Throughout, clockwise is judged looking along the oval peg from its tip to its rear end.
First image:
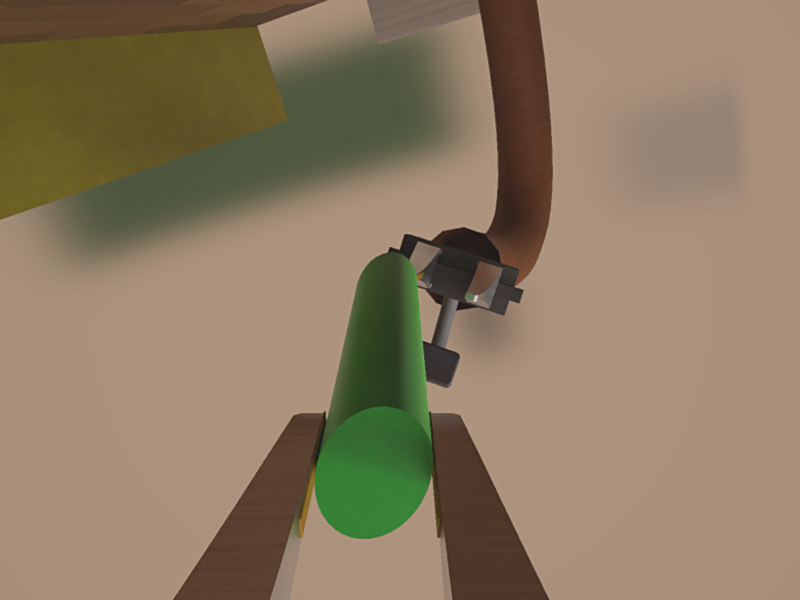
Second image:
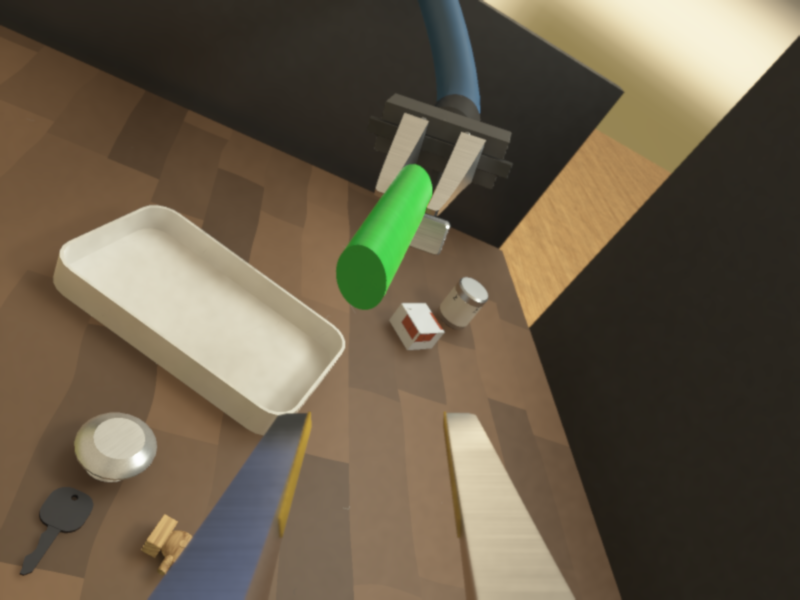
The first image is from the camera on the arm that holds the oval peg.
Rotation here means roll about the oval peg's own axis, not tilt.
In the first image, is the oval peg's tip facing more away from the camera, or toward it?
Away

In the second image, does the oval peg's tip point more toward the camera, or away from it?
Toward

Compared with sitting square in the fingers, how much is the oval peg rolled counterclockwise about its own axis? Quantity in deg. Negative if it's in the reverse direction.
17

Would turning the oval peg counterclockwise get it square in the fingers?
No
